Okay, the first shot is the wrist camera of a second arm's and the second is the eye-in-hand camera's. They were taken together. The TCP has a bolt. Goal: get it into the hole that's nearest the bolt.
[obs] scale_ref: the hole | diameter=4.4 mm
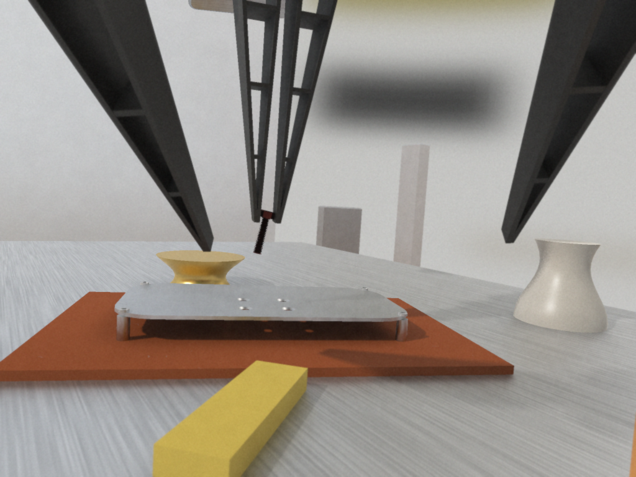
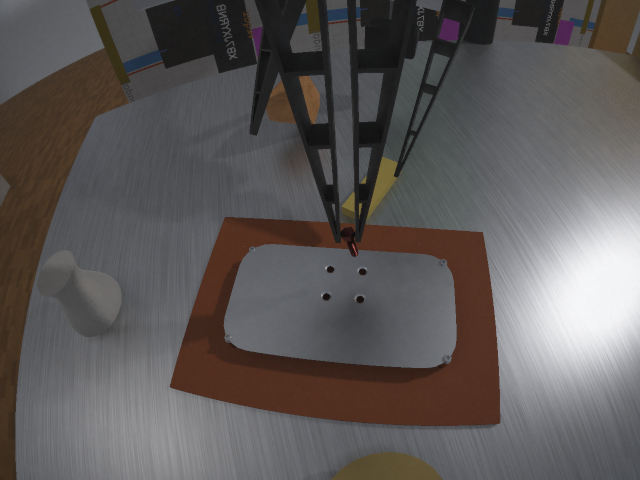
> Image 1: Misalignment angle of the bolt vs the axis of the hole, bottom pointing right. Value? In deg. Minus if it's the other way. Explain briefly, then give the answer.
Bottom at (257, 253)
10 mm back along its center line: (262, 231)
If it were straight, that would be at (258, 230)
The difference has a component of 4.3 px right
At about 2.31 px/mm, that's 4.3 / 2.31 = 1.9 mm
Its back end leans asin(1.9 / 10) = 11° that way, so its bottom points left
Answer: -11

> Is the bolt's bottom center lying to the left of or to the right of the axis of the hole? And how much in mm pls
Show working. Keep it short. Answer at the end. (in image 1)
Bottom at (257, 253), hole at (245, 308)
Gap along the axis ≈ 23.5 mm
Pushed straight in, it lands at (254, 306)
Its miss has a component of 8.9 px right
Scale that way ≈ 2.31 px/mm
Offset = 8.9 / 2.31 = 3.9 mm
Answer: Right, 3.9 mm

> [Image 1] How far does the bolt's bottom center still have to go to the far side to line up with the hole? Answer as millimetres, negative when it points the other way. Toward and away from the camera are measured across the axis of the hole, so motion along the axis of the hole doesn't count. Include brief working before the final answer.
Image 1: bottom at (257, 253), hole at (245, 308)
Image 2: bottom at (354, 253), hole at (362, 271)
Let g be the gap along the axis, d the offset away from image 1's camera, and s the offset to the right in image 1
s ≈ 3.9 mm
In image 1 it looks 23.9 mm out along the axis: 0.97 g + 0.23 d = 23.9
In image 2 it looks 8.6 mm out along the axis: 0.5 g - 0.86 d + 0.1 s = 8.6
Solving: g = 23.6 mm, d = 4.2 mm
Answer: -4.2

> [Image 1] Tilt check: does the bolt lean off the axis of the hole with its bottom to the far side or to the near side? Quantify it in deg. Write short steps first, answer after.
If it were straight, the bolt would be seen about 83° from end-on
It's seen about 86° from end-on
Its back end leans 86 - 83 = 3° to the far side, so its bottom points to the near side
Answer: Near side, 3°

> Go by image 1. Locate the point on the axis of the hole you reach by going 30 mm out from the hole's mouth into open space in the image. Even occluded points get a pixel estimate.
(248, 239)

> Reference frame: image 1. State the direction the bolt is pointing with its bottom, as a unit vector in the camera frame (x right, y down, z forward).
[-0.24, 0.97, 0.02]

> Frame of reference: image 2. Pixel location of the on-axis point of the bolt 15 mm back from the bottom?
(348, 237)

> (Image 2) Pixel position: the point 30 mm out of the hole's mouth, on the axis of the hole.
(363, 240)

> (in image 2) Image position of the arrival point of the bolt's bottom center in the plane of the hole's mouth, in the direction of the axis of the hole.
(354, 276)
